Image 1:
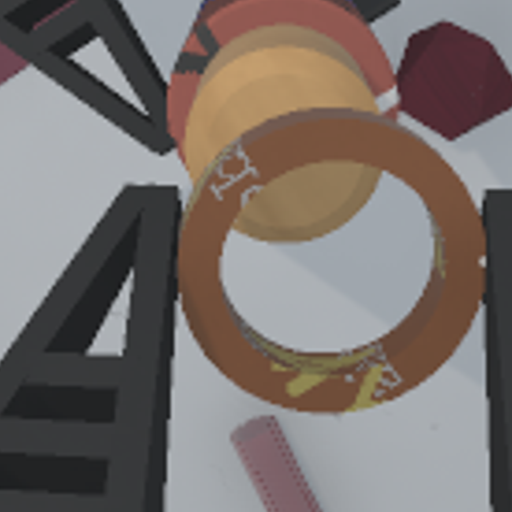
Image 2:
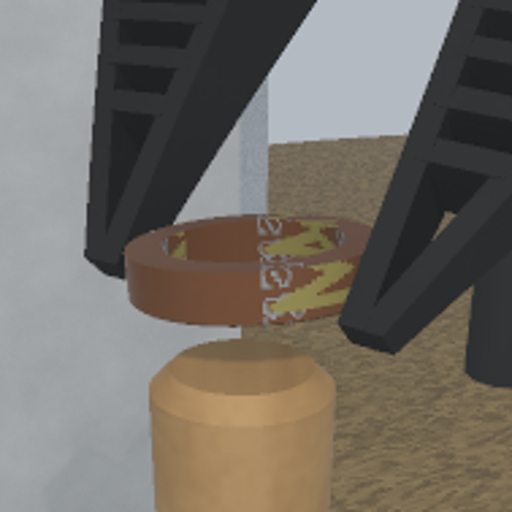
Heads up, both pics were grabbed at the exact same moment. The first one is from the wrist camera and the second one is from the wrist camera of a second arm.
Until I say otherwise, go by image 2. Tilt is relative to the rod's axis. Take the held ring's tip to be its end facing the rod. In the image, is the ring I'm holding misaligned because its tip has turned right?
Yes

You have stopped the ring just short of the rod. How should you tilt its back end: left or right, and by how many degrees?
Right, 3.3°

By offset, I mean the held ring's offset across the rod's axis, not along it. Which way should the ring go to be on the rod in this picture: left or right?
left

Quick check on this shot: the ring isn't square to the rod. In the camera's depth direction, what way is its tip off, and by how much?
Toward the camera, 2.4°

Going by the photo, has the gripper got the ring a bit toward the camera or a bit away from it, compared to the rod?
A bit away from the camera, 8.1 mm.

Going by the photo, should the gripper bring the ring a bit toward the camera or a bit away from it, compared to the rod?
A bit toward the camera, 8.1 mm.
